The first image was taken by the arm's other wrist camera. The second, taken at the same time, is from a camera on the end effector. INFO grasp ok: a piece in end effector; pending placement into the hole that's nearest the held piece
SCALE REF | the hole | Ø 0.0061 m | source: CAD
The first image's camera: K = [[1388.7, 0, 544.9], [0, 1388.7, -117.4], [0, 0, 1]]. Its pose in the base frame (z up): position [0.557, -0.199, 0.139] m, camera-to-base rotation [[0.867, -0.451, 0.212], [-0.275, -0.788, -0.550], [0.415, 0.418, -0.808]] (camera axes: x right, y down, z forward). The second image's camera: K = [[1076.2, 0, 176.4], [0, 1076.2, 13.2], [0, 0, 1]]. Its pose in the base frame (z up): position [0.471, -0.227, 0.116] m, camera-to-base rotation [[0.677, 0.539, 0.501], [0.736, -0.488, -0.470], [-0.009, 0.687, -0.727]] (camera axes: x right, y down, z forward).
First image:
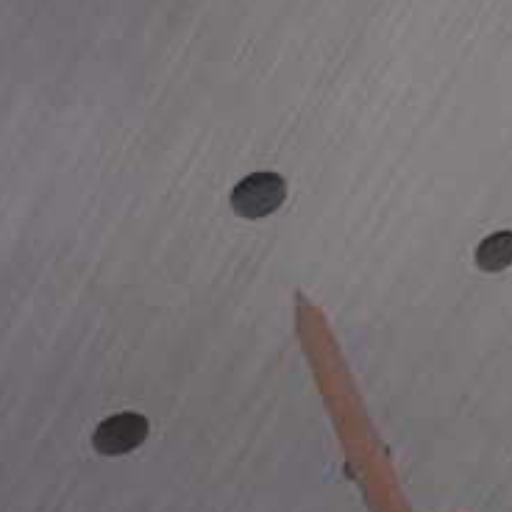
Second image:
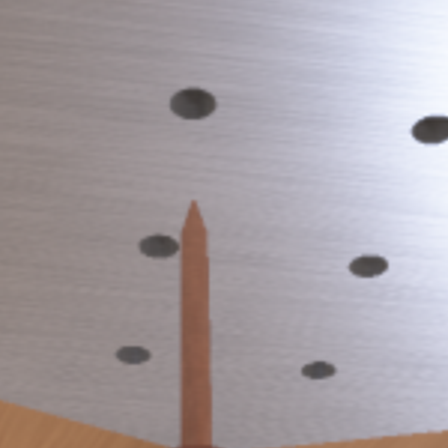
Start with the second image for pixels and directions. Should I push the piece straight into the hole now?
Yes. It's lined up and straight, so push it straight in.
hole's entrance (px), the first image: [258, 195]
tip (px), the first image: [297, 291]
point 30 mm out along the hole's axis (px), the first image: [344, 403]
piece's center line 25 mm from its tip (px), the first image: [383, 494]
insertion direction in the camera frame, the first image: [-0.42, -0.42, 0.81]
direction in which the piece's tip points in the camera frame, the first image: [-0.42, -0.41, 0.81]
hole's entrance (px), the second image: [193, 104]
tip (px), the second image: [193, 200]
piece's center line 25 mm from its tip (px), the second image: [196, 403]
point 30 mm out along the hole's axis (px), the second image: [193, 312]
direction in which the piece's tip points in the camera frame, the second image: [0.00, -0.69, 0.73]
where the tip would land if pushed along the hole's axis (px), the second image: [193, 103]
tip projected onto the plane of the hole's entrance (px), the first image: [257, 194]
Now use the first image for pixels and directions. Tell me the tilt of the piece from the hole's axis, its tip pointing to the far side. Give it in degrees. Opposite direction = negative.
0.3
